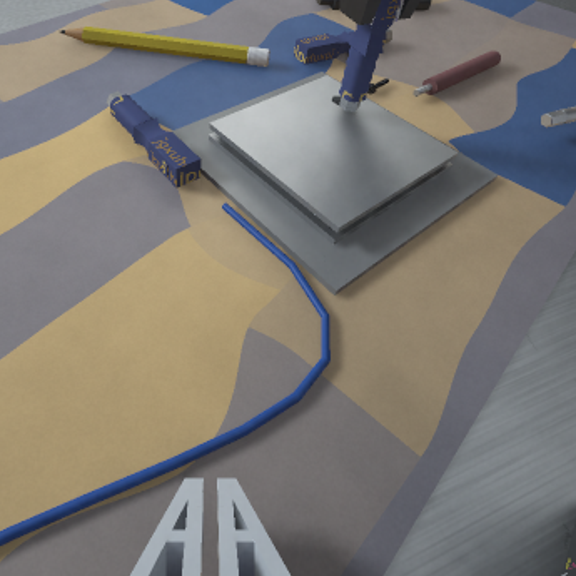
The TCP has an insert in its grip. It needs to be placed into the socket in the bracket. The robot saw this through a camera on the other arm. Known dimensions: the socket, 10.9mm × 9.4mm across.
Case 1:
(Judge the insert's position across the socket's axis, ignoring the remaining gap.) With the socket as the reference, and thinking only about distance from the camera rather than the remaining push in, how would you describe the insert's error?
Closer to the camera than the target

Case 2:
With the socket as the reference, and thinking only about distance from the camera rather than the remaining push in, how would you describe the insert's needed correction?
Further from the camera

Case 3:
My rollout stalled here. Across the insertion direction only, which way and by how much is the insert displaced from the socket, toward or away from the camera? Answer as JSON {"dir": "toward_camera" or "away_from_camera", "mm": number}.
{"dir": "toward_camera", "mm": 8}

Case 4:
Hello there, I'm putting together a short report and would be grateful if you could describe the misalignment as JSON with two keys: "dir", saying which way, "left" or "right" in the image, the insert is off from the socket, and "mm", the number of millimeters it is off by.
{"dir": "right", "mm": 4}

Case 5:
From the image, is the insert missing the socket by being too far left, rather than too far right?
No

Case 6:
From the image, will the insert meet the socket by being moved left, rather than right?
Yes
